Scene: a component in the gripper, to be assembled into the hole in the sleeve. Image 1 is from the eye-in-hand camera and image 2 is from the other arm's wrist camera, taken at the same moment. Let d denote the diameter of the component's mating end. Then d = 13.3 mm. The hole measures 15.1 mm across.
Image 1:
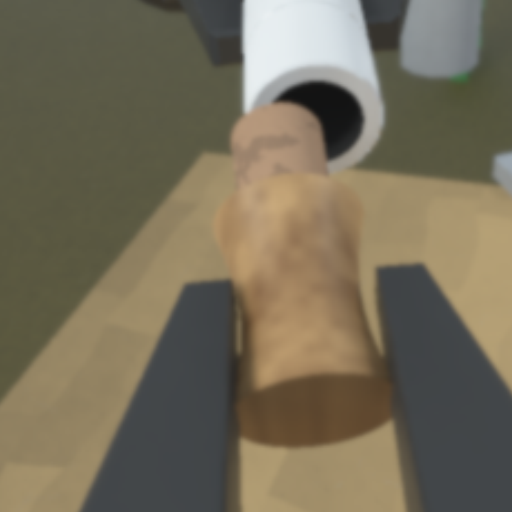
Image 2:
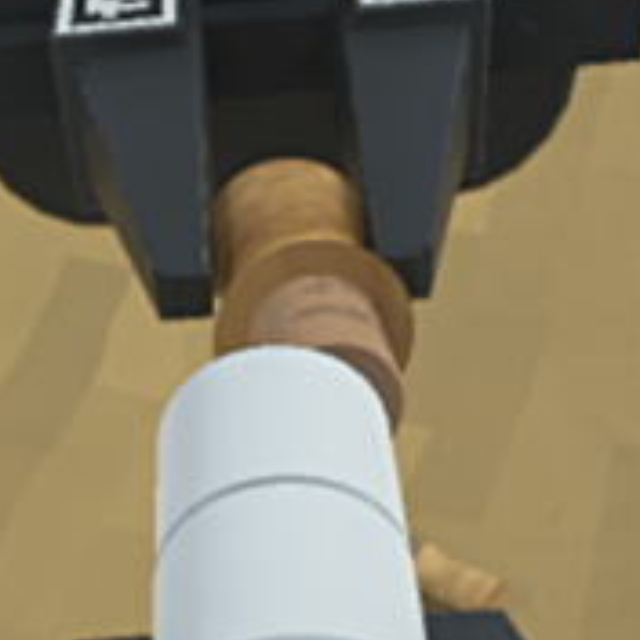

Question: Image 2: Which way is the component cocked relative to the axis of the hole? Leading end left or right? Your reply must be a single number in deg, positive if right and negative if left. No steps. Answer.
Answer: 4
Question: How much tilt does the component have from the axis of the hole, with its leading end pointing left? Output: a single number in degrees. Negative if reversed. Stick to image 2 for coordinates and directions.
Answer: -4
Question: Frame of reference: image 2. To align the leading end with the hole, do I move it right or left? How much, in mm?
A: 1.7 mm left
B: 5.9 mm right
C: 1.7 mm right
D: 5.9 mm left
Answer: D
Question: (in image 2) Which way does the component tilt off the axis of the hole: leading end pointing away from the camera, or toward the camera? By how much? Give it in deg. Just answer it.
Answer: 11 degrees toward
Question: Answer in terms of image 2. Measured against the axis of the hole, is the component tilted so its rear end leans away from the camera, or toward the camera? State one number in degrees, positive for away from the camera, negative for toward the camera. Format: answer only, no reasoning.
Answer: 11
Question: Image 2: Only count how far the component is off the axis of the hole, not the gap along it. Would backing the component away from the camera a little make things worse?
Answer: No
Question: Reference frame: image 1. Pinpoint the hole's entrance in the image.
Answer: (314, 124)
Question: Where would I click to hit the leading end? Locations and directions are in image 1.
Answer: (275, 134)
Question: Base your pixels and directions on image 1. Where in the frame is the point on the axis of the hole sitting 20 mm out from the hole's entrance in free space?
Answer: (324, 211)
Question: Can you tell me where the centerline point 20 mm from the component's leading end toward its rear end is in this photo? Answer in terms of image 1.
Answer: (291, 244)
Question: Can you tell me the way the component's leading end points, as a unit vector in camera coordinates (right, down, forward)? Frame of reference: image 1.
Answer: [-0.11, -0.84, 0.54]
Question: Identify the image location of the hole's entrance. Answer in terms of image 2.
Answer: (272, 441)
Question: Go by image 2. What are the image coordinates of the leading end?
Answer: (334, 408)
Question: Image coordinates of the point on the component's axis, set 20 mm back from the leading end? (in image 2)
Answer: (310, 326)
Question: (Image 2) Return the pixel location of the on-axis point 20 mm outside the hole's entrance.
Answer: (263, 320)
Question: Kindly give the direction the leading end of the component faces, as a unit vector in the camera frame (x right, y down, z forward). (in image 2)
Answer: [0.06, 0.56, -0.83]
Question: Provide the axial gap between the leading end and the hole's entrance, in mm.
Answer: 3.0
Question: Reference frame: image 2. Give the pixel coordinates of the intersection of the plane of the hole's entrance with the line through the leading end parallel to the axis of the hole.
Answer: (337, 428)
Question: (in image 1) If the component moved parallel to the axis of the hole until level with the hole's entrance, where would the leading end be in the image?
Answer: (275, 122)
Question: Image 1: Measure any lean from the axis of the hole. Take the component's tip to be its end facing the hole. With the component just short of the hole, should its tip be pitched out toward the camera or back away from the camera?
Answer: Back away from the camera
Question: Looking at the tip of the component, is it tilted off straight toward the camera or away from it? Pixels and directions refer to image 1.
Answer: Toward
